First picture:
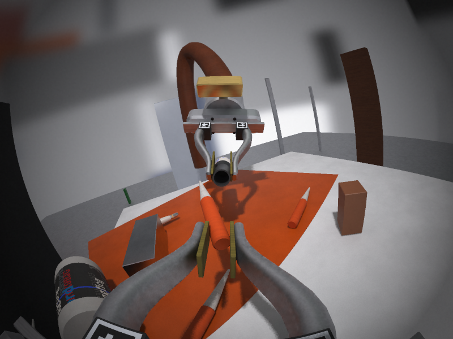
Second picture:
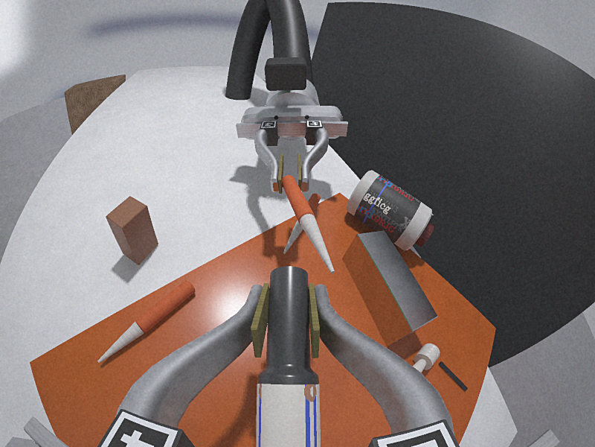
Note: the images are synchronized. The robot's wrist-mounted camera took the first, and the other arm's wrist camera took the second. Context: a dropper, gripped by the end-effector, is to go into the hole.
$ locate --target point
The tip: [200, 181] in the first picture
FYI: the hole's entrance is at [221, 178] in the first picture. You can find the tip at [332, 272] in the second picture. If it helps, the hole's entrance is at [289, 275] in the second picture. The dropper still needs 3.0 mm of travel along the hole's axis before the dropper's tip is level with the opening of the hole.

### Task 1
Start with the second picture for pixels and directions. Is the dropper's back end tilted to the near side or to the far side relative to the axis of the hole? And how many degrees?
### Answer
9 deg to the far side

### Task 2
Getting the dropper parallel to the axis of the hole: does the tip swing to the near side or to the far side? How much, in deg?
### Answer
9 deg to the far side
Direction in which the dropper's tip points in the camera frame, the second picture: [0.28, 0.63, -0.72]

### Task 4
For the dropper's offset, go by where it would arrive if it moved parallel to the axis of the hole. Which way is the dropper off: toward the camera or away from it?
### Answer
Away from the camera, 5 mm.

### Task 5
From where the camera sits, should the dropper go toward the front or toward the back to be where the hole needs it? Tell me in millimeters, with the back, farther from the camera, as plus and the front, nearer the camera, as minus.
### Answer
-5 mm
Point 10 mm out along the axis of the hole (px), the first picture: [221, 180]
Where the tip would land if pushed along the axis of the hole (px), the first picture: [200, 180]
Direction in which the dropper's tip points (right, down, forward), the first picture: [-0.27, -0.33, 0.90]
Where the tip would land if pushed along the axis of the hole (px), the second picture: [333, 277]

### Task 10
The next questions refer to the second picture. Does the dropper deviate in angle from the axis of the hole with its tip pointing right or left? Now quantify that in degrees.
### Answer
16 deg right

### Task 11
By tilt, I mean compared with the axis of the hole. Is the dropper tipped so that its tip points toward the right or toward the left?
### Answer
Its tip points toward the right.
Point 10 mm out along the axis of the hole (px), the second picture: [289, 258]
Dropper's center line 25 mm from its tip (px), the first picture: [203, 191]
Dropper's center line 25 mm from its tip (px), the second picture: [317, 240]
